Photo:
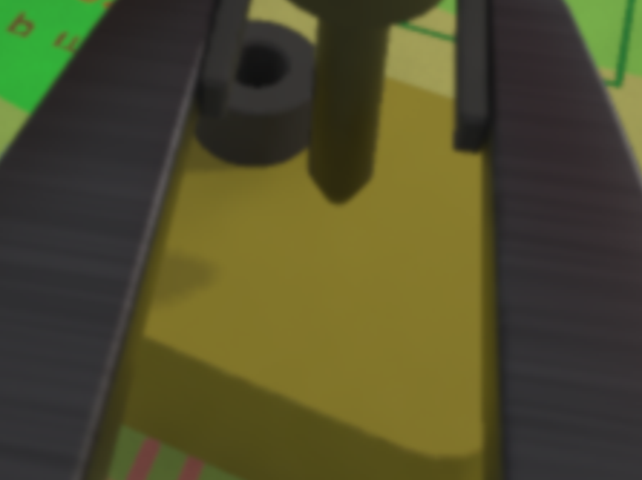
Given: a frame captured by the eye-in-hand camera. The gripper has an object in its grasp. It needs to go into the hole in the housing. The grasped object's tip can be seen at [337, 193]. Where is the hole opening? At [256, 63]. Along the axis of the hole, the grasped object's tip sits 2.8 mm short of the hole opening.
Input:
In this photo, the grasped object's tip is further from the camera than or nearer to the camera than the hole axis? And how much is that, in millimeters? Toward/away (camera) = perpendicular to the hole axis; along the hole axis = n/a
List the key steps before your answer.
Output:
Lower end at [337, 193], hole at [256, 63]
Gap along the axis ≈ 2.8 mm
Pushed straight in, it lands at [335, 207]
Its miss has a component of 135.1 px nearer to the camera
Scale that way ≈ 5.68 px/mm
Offset = 135.1 / 5.68 = 23.8 mm
=> nearer, 23.8 mm
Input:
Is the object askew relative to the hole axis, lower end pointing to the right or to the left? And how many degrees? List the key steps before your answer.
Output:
Lower end at [337, 193]
30 mm back along its center line: [354, 16]
If it were straight, that would be at [359, 16]
The difference has a component of 5.4 px to the left
At about 9.04 px/mm, that's 5.4 / 9.04 = 0.6 mm
Its back end leans asin(0.6 / 30) = 1° that way, so its lower end points to the right
=> right, 1 degree
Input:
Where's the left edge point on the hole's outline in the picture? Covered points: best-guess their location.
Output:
[226, 60]
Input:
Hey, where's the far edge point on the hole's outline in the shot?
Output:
[259, 41]
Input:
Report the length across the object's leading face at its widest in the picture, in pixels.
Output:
30 px
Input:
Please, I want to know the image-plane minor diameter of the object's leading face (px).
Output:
24 px
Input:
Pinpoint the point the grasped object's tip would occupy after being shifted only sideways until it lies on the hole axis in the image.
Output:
[257, 49]
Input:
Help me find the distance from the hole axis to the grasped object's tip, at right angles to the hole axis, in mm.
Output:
26.8 mm
